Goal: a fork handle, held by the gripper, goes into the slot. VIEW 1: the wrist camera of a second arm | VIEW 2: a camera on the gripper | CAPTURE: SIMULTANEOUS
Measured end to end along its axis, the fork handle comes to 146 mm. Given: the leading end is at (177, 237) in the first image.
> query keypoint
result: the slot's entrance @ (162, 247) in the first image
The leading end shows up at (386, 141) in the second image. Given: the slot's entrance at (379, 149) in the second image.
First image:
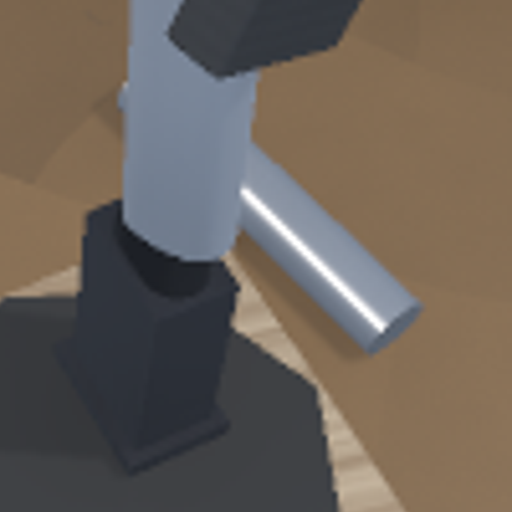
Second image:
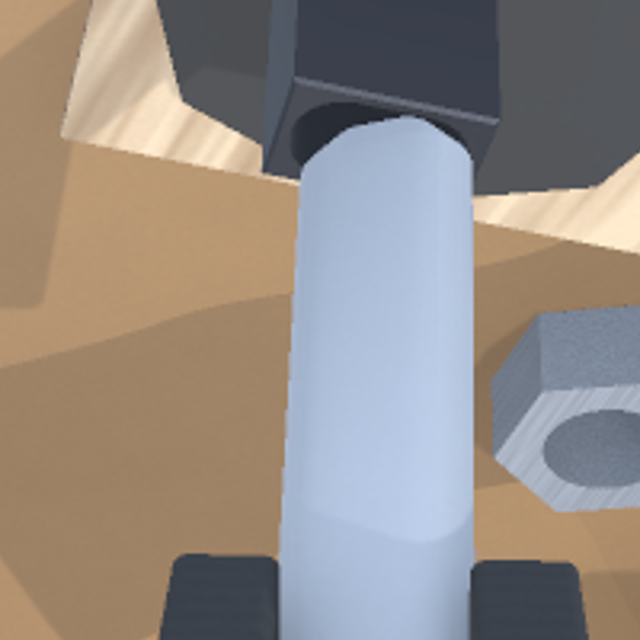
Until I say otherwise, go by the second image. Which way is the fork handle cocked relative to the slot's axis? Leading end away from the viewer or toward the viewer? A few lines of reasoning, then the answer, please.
Leading end at (386, 141)
30 mm back along its center line: (380, 400)
If it were straight, that would be at (383, 389)
The difference has a component of 11.4 px away from the viewer
At about 7.5 px/mm, that's 11.4 / 7.5 = 1.5 mm
Its back end leans asin(1.5 / 30) = 3° that way, so its leading end points toward the viewer
=> Toward

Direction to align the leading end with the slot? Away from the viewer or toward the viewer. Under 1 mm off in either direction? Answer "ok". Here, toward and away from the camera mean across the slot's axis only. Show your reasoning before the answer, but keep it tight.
The second image: leading end at (386, 141), slot at (379, 149)
The first image: leading end at (177, 237), slot at (162, 247)
Let g be the gap along the axis, d the offset away from the second image's camera, and s the offset to the right in the second image
s ≈ 0.7 mm
In the second image it looks -0.8 mm out along the axis: 0.7 g + 0.71 d = -0.8
In the first image it looks 1.6 mm out along the axis: 0.57 g - 0.64 d - 0.51 s = 1.6
Solving: g = 1.0 mm, d = -2.1 mm
=> Away

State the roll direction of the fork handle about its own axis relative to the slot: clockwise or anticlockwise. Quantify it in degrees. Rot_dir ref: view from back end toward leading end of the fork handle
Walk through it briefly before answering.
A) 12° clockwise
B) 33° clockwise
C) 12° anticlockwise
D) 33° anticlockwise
Across its leading end, its midline runs from (338, 151) to (436, 132)
Matched to the slot, that would run from (337, 131) to (436, 151)
So it's rolled about 33° anticlockwise
=> D

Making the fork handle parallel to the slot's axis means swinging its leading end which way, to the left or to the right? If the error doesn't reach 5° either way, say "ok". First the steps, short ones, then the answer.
Leading end at (386, 141)
30 mm back along its center line: (380, 400)
If it were straight, that would be at (383, 389)
The difference has a component of 3.5 px to the left
At about 11.77 px/mm, that's 3.5 / 11.77 = 0.3 mm
Its back end leans asin(0.3 / 30) = 1° that way, so its leading end points to the right
=> ok

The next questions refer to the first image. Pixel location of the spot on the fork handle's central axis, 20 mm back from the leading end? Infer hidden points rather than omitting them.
(185, 151)

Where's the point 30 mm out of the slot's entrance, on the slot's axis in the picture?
(183, 109)

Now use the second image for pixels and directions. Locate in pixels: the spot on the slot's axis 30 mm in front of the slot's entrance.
(375, 395)

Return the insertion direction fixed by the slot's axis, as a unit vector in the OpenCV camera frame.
[0.02, -0.76, 0.65]

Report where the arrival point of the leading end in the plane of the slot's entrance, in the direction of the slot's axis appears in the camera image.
(386, 133)

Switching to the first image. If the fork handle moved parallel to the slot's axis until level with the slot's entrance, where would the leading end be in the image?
(177, 241)
